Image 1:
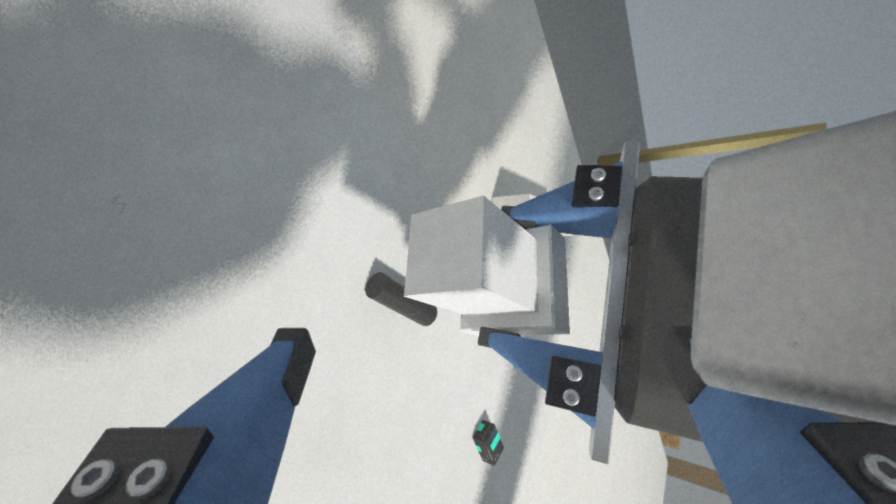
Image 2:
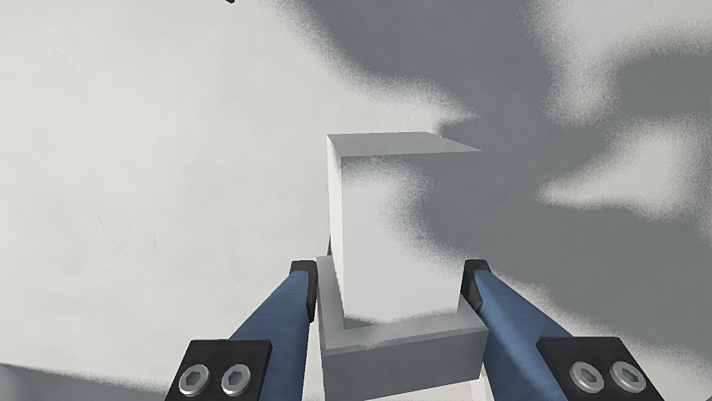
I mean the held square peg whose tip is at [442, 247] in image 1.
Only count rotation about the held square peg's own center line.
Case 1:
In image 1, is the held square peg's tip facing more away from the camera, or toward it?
Toward

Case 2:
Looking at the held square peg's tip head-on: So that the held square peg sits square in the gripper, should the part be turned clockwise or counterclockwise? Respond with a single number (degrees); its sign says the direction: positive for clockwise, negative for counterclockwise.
+10

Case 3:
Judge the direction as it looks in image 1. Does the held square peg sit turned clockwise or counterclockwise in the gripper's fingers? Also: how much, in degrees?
Counterclockwise, 10°

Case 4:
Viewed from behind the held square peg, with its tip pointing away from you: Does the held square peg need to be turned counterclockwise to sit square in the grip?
Yes
